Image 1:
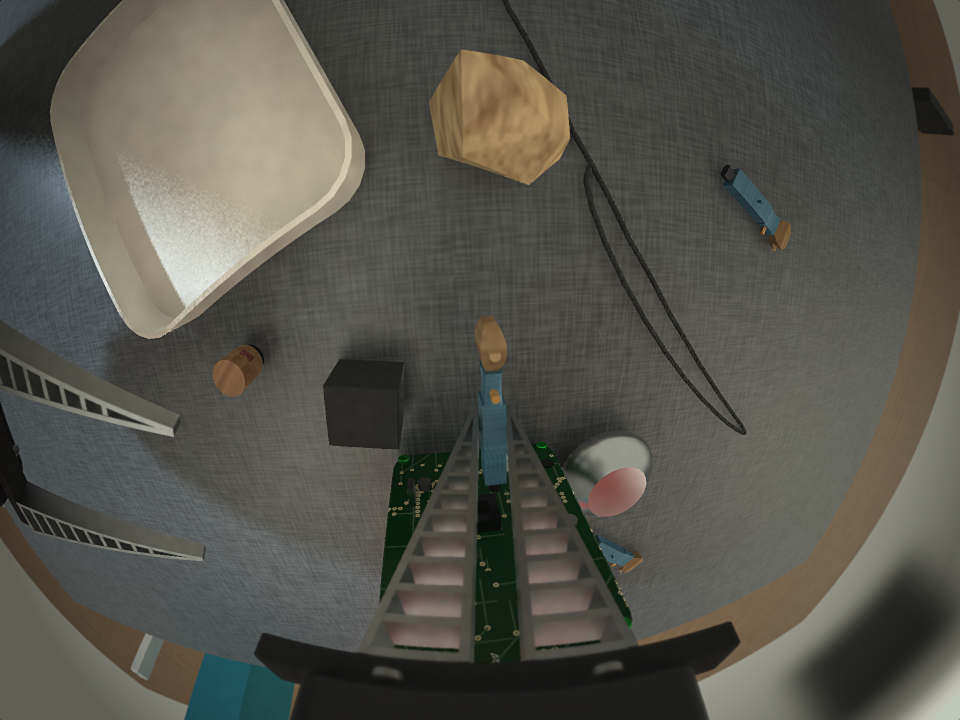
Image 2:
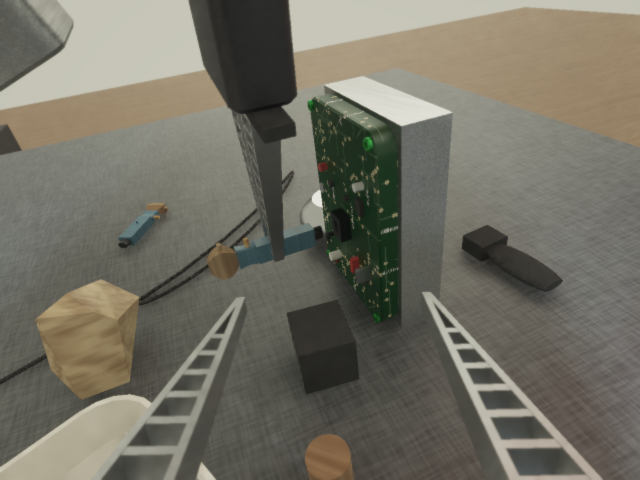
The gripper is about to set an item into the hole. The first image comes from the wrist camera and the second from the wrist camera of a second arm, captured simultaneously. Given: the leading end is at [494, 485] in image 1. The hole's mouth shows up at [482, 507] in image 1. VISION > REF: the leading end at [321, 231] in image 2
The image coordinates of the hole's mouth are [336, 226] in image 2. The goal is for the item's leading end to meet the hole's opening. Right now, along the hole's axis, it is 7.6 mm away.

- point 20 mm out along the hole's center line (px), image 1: [480, 468]
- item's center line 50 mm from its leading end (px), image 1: [490, 370]
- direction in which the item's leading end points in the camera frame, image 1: [0.04, 0.93, 0.36]
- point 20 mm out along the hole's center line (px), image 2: [304, 236]
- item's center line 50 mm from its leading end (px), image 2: [240, 257]
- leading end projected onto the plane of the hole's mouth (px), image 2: [333, 227]
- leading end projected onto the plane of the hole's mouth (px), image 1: [494, 499]
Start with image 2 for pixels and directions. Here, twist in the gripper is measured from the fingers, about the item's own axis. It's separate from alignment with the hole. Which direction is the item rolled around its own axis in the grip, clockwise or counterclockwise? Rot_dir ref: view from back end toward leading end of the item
counterclockwise
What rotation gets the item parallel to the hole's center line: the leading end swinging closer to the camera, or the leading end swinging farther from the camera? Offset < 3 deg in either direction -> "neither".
neither
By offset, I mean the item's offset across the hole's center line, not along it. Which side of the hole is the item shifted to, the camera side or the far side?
The far side, 6 mm.
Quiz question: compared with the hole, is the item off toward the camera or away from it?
Away from it
